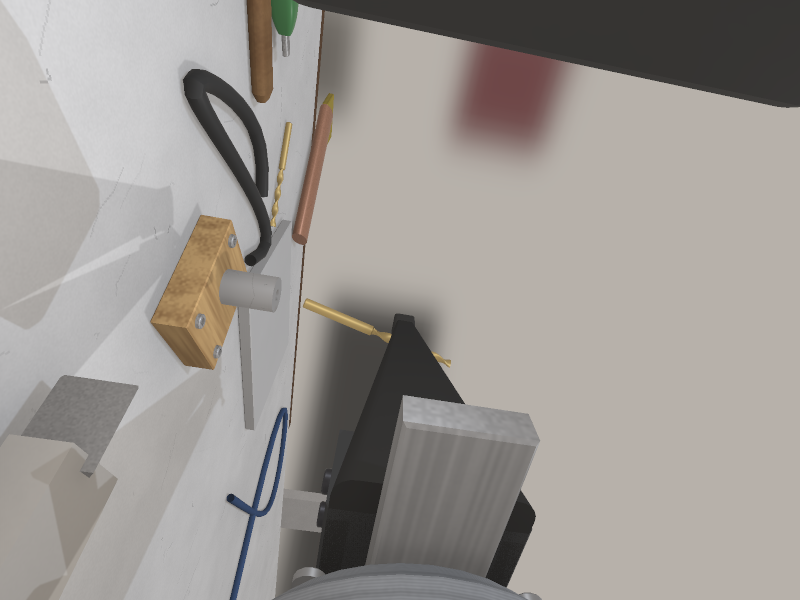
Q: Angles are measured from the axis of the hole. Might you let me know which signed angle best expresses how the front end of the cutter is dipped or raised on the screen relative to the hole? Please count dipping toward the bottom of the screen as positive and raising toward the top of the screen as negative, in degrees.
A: -14°
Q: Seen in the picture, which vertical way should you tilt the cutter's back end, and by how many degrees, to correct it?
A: Up, 14°
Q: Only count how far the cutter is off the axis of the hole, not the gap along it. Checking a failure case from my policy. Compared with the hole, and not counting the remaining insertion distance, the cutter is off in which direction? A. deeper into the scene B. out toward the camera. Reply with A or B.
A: B
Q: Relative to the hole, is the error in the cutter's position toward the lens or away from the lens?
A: Toward the lens
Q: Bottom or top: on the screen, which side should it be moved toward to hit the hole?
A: top
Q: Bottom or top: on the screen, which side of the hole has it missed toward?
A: bottom
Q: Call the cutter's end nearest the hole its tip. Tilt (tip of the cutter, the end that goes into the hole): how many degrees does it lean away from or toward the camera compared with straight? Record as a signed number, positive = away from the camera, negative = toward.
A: -7°
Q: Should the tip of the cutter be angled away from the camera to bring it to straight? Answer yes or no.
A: yes
